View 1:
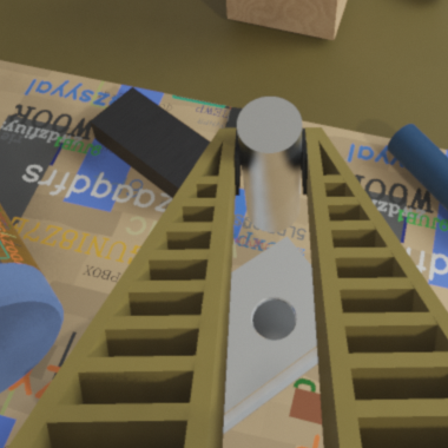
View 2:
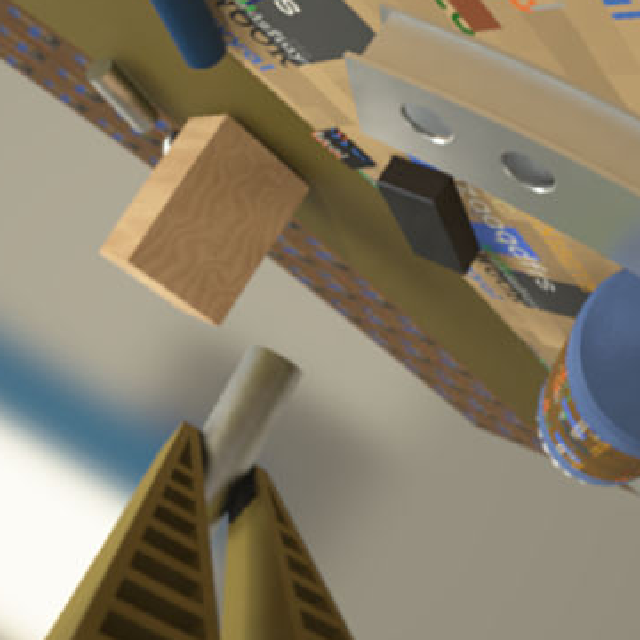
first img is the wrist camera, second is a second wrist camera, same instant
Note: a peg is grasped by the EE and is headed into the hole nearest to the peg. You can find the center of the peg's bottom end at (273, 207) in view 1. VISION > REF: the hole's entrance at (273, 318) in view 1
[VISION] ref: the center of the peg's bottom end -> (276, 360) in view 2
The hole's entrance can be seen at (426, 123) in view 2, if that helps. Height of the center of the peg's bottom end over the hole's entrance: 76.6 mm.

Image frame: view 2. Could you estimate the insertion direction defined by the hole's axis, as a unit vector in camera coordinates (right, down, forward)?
[0.54, -0.84, 0.01]
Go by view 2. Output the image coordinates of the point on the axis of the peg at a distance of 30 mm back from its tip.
(217, 464)
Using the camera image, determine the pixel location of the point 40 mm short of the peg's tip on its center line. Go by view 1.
(270, 138)
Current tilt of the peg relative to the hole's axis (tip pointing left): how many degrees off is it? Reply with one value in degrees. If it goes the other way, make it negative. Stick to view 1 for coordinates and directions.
-1
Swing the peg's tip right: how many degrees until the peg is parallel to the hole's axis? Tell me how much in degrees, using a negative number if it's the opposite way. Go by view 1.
-1
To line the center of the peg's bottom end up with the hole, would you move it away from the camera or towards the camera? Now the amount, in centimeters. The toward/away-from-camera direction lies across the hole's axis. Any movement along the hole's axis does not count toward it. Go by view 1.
Away, 0.01 cm
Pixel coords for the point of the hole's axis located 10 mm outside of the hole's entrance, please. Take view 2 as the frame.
(408, 151)
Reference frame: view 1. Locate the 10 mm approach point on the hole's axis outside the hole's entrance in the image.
(273, 306)
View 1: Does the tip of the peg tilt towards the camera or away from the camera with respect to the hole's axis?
Away
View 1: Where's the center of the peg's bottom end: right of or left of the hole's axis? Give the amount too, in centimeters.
Left, 0.01 cm
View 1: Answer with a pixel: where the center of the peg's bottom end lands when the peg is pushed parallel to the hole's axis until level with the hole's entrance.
(273, 318)
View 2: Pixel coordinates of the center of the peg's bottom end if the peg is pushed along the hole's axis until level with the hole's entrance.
(426, 123)
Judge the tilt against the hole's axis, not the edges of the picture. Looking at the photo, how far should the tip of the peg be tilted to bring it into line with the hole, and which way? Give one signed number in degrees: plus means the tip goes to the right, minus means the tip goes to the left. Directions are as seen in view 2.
3°
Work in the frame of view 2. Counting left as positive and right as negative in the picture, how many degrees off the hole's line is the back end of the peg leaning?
-3°
